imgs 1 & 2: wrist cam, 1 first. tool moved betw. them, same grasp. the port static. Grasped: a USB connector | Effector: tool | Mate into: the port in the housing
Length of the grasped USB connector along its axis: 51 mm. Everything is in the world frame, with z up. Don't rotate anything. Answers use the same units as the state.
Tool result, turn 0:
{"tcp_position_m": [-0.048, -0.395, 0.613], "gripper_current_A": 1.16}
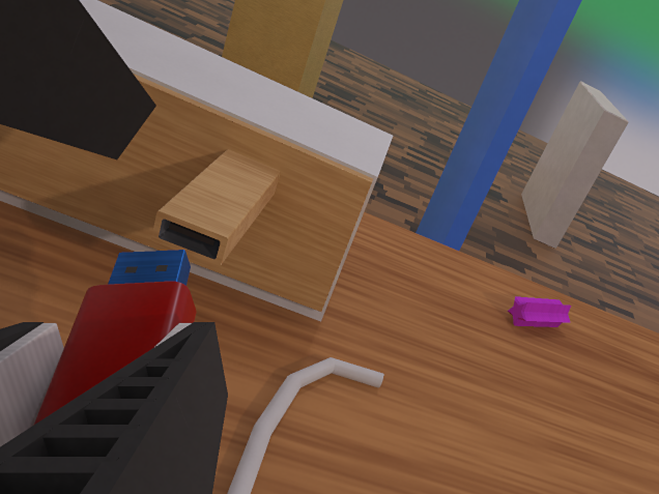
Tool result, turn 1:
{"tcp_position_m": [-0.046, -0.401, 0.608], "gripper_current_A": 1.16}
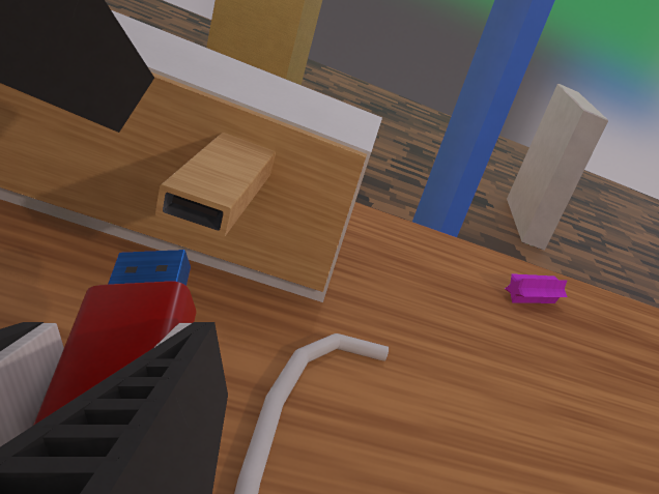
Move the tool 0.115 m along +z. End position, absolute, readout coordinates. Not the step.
[-0.046, -0.401, 0.723]
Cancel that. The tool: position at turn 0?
[-0.048, -0.395, 0.613]
